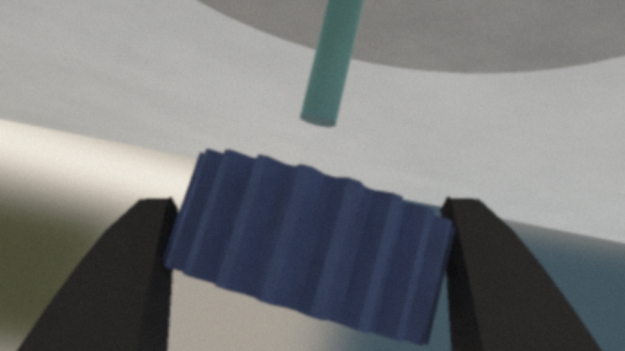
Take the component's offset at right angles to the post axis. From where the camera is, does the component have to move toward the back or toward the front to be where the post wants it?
back
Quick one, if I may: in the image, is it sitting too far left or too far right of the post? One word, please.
right
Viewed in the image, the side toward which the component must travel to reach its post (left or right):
Left
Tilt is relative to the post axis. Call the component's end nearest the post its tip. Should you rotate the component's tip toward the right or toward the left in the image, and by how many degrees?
Toward the left, 4°
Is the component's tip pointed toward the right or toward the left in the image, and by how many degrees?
Toward the right, 4°
